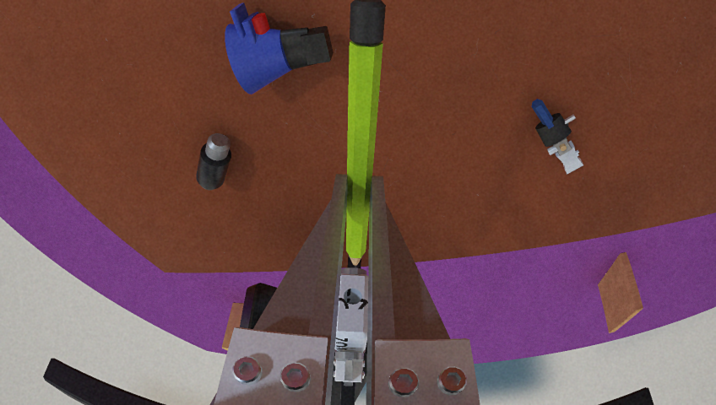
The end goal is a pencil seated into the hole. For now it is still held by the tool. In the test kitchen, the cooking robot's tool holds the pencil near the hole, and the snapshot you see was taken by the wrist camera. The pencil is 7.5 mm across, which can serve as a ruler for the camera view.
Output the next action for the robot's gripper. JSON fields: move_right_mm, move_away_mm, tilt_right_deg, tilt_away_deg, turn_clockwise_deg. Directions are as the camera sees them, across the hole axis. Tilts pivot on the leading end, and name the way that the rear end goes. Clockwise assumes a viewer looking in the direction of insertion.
{"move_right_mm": -0.4, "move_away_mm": -1.2, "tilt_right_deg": 0, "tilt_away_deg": 0, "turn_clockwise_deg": 0}

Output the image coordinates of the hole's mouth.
x=352, y=296

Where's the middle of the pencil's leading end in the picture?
x=355, y=266

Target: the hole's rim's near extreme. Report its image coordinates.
x=352, y=304

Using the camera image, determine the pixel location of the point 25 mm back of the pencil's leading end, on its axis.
x=356, y=229

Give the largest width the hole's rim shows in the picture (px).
18

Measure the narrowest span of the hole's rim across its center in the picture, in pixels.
16

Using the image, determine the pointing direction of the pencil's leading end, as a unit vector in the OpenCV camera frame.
[-0.03, 0.69, 0.72]

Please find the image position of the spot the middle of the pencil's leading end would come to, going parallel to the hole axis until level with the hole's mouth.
x=353, y=294

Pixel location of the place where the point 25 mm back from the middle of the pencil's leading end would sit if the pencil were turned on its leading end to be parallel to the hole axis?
x=356, y=229
